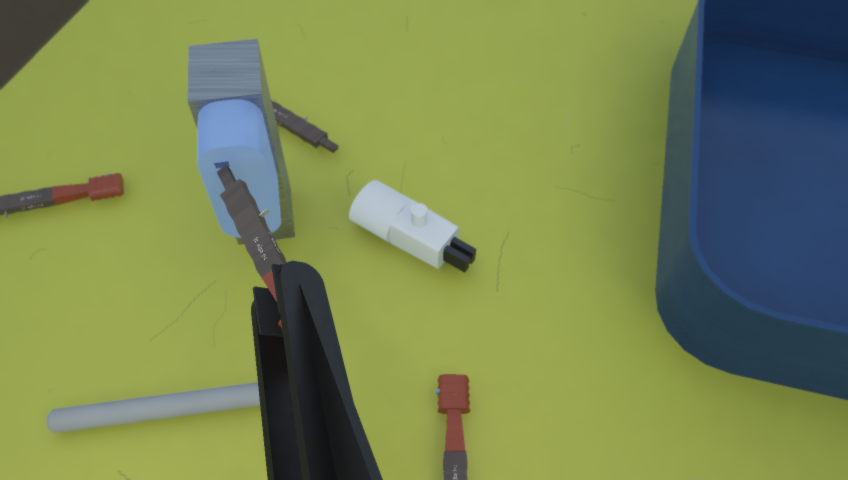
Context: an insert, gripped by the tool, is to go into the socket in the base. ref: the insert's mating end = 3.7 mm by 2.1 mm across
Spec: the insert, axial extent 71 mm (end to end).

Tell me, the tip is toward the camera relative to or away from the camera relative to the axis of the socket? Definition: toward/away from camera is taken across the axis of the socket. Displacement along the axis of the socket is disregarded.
away
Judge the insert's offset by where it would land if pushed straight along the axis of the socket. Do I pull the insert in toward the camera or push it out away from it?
Pull it in toward the camera, 1.1 mm.
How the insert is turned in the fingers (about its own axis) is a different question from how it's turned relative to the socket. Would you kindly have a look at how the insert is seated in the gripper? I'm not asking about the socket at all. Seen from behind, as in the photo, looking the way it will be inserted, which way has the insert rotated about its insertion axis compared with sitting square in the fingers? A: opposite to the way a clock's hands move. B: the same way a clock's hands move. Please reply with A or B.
B
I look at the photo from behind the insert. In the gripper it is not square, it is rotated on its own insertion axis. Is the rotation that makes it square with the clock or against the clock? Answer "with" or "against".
against
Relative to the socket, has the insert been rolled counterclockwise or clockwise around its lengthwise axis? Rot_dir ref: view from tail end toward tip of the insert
counterclockwise
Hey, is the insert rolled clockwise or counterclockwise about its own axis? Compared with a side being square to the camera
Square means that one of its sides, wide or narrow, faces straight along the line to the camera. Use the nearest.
counterclockwise
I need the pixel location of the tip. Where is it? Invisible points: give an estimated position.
[222, 169]
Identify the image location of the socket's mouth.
[222, 165]
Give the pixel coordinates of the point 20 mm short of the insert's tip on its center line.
[246, 215]
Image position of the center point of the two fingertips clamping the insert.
[284, 279]
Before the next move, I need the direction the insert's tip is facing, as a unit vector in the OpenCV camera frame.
[-0.49, -0.74, 0.46]
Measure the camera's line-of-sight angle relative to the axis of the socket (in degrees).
48
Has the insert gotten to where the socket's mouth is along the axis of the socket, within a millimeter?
yes
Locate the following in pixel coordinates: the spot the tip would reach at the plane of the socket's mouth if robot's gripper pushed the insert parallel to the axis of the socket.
[222, 167]
